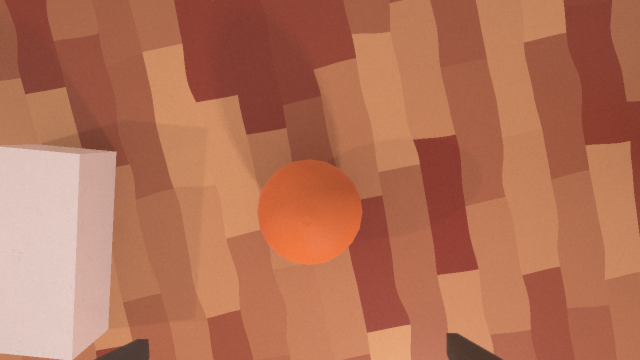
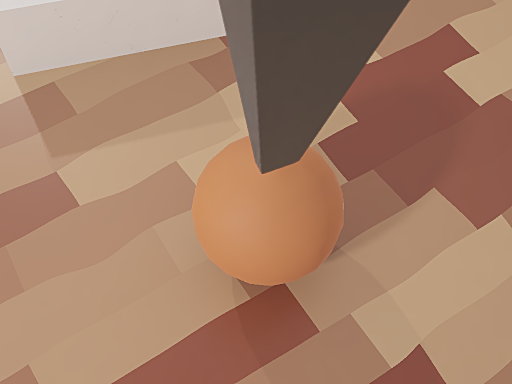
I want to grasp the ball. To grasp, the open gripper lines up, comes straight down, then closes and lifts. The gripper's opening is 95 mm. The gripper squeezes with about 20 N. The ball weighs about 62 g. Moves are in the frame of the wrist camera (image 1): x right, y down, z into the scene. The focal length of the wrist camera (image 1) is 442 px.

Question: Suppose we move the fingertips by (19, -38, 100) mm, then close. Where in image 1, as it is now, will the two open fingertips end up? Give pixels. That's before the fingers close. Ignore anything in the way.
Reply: (253, 209) and (427, 204)

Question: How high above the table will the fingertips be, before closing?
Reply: 35 mm

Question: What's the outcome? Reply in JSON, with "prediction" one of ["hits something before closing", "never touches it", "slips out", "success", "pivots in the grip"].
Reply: {"prediction": "success"}

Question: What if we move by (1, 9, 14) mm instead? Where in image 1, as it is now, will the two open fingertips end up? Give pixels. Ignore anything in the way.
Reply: (166, 357) and (435, 352)

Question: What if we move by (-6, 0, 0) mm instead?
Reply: (131, 348) and (428, 342)

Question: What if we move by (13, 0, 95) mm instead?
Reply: (242, 281) and (420, 276)

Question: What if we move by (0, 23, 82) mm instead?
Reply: (211, 331) and (399, 328)
